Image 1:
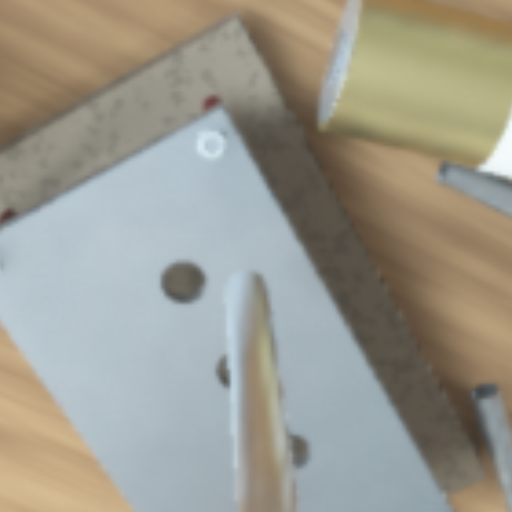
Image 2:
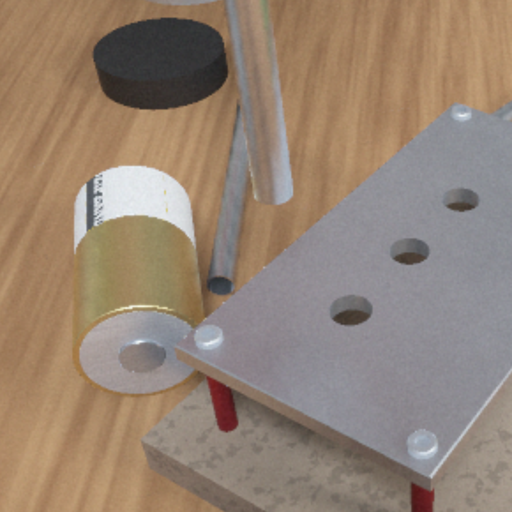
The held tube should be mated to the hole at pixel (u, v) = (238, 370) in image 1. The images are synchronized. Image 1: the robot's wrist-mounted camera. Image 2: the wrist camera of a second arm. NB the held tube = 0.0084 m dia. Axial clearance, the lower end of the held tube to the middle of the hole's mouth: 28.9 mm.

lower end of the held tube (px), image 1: (246, 290)
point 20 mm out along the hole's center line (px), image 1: (239, 413)
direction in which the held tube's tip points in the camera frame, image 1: [-0.02, -0.43, 0.90]
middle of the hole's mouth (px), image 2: (409, 251)
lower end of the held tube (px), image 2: (273, 193)
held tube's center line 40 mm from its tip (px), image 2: (249, 21)
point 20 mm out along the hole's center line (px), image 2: (408, 186)
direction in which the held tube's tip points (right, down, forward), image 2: [-0.03, 0.74, 0.67]
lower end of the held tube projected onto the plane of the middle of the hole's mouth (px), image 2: (286, 290)
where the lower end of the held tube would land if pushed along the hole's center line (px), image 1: (243, 237)

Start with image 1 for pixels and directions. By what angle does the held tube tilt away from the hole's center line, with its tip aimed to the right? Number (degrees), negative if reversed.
-1

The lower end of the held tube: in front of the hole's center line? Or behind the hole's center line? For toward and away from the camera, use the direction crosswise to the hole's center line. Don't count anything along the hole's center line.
in front

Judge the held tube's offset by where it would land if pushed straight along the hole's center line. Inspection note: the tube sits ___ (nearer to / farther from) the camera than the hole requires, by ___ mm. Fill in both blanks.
Nearer to, 32.3 mm
